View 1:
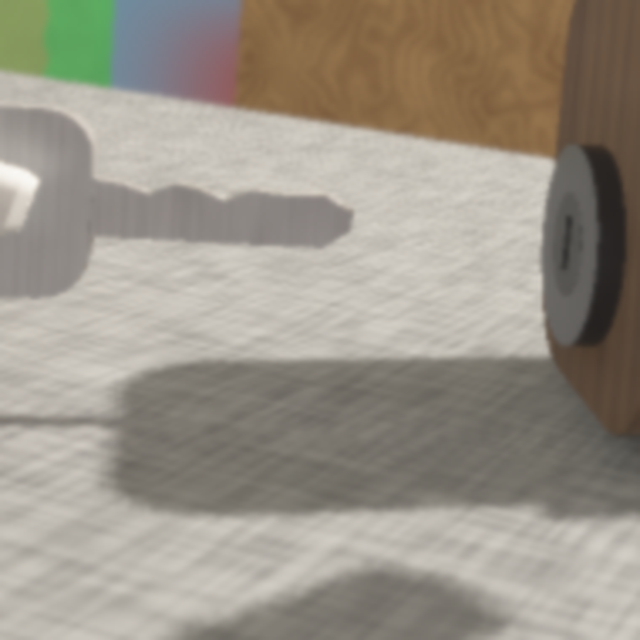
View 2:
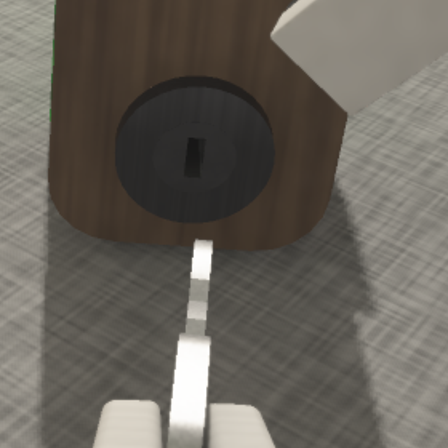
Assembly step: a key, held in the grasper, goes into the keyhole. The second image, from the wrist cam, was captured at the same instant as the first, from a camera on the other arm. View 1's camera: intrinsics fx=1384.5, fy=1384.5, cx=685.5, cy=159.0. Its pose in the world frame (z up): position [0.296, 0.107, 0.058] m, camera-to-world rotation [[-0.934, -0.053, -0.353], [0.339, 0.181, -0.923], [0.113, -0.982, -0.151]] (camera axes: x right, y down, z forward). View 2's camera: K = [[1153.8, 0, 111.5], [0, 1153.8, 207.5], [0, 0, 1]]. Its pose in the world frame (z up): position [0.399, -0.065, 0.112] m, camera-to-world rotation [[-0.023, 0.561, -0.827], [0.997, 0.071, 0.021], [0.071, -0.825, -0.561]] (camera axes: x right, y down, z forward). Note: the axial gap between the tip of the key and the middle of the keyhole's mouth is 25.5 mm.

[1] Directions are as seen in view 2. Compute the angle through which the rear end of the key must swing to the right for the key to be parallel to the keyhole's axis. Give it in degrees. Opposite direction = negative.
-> 6
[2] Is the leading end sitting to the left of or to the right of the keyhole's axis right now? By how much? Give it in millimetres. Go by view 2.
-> right, 0.3 mm
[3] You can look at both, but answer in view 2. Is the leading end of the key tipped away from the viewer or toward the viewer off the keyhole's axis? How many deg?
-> away, 1°
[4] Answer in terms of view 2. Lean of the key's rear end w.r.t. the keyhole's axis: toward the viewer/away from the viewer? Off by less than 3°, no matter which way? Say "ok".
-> ok
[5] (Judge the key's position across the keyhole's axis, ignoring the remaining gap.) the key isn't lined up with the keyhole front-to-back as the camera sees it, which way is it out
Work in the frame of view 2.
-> forward, toward the camera
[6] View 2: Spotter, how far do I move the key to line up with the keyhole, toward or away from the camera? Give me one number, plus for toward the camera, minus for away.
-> -2.0 mm
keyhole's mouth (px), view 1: (567, 244)
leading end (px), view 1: (352, 219)
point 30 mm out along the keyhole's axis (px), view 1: (310, 235)
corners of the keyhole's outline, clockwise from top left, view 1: (567, 213), (573, 218), (567, 275), (561, 269)
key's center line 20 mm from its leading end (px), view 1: (165, 209)
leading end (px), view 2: (203, 246)
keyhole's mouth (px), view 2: (194, 157)
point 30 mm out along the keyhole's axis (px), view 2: (202, 279)
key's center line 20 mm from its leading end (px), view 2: (193, 344)
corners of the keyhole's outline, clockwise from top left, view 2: (188, 137), (206, 138), (200, 177), (183, 176)
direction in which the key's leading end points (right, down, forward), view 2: [0.12, -0.55, 0.83]
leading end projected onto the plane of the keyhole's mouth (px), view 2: (196, 146)
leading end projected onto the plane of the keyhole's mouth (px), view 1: (569, 227)
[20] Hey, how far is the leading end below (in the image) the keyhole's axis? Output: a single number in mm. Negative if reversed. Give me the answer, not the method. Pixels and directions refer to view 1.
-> -2.0
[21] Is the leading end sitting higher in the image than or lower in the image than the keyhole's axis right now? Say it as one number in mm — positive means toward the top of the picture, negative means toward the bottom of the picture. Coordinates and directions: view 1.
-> 2.0
